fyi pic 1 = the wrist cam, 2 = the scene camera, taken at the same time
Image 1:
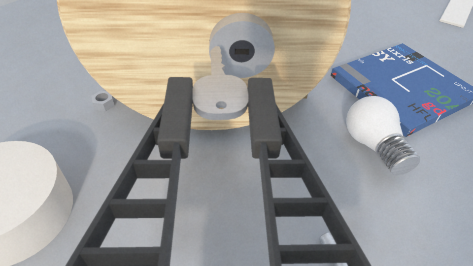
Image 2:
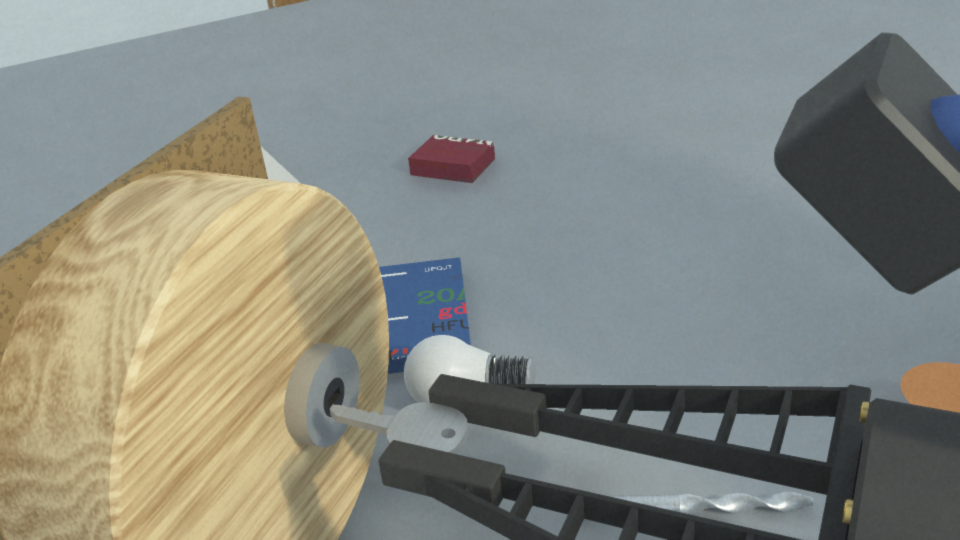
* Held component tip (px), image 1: (217, 48)
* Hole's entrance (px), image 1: (241, 51)
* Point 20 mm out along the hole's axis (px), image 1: (243, 77)
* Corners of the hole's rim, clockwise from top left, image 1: (234, 48), (249, 48), (249, 54), (234, 54)
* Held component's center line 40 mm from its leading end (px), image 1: (221, 116)
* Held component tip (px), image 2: (331, 409)
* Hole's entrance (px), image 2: (334, 397)
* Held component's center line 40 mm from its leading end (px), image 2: (462, 441)
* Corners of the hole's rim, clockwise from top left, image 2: (338, 386), (340, 394), (329, 408), (327, 399)
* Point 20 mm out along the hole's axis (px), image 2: (393, 409)
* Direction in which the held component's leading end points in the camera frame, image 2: [-0.94, -0.18, 0.30]
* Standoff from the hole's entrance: 7 mm
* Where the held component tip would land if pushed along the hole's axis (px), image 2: (311, 405)
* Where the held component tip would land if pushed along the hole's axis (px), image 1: (217, 40)
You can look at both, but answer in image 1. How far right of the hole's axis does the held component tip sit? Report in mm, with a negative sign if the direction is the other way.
-11
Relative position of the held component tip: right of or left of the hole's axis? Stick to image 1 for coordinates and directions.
Left
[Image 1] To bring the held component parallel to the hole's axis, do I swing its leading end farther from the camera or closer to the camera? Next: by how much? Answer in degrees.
Farther, 4°
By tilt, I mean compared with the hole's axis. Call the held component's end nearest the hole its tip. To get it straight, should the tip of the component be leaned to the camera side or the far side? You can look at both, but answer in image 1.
Lean it 4° to the far side.
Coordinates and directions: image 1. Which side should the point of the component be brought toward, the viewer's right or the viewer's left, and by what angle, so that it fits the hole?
The viewer's right, 3°
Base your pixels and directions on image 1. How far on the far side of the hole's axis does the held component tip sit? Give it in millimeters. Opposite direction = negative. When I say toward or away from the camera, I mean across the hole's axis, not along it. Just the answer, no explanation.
-6
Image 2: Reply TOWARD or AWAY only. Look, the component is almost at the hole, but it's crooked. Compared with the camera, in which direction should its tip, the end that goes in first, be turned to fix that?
AWAY
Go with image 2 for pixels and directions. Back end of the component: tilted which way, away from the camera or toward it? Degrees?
Away from the camera, 5°
